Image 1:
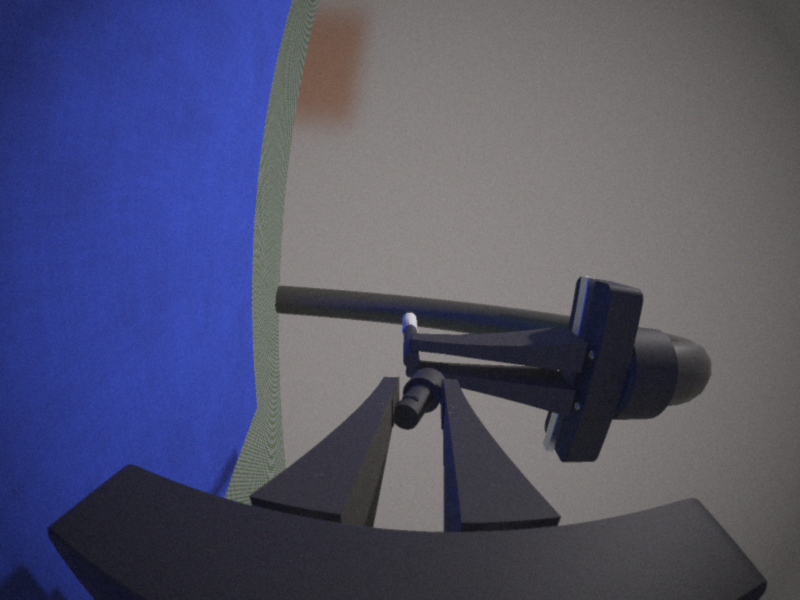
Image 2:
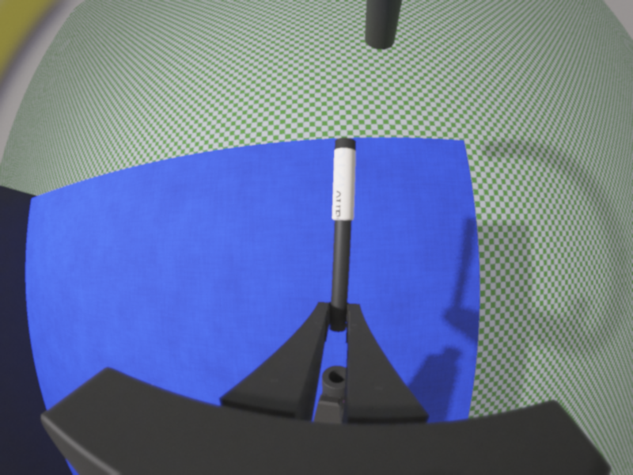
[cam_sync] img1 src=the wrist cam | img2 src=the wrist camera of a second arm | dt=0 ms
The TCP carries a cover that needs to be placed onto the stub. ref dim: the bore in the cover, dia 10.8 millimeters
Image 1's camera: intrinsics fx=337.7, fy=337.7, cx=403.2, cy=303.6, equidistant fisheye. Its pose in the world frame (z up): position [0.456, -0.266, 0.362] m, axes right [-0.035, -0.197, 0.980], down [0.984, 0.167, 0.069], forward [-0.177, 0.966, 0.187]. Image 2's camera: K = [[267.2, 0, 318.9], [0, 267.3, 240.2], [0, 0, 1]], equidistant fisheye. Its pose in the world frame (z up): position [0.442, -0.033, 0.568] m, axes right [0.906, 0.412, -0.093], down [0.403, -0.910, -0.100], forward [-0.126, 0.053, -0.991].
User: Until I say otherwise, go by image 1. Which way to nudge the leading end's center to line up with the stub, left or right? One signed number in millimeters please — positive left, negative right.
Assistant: 8.4
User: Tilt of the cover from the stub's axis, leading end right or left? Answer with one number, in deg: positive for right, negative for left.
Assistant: 20
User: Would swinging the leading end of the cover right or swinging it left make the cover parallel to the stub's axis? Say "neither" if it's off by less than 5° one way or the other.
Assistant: Left
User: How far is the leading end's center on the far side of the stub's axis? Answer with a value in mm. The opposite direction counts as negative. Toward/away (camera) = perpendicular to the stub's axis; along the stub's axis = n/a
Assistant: 3.7
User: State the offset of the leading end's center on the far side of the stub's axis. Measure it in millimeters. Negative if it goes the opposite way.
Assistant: 3.7
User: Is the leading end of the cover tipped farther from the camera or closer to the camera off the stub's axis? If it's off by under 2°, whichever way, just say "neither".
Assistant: Farther
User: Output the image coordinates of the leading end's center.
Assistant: x=429, y=384
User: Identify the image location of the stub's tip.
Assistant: x=411, y=360
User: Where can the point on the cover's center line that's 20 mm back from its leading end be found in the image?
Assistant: x=417, y=400
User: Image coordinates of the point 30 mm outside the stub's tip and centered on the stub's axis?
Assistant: x=412, y=381
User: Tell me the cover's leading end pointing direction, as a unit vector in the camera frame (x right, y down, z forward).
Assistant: [0.35, -0.16, 0.93]
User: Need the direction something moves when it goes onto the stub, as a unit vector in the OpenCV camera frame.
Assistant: [0.00, -0.19, 0.98]
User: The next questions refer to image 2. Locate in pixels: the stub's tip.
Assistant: x=337, y=328
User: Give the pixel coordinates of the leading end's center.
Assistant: x=337, y=376
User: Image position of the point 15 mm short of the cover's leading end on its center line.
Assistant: x=336, y=389
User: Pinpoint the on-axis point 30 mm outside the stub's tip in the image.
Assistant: x=334, y=370
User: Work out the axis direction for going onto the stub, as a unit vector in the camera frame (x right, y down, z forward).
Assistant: [0.04, -1.00, -0.08]
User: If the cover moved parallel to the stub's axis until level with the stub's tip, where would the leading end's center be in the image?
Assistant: x=340, y=335
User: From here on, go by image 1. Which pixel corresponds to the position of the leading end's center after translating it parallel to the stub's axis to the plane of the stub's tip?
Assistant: x=426, y=364
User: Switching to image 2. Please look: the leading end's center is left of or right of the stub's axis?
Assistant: Right
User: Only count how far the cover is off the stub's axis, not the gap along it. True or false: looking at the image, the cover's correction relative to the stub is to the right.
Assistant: False
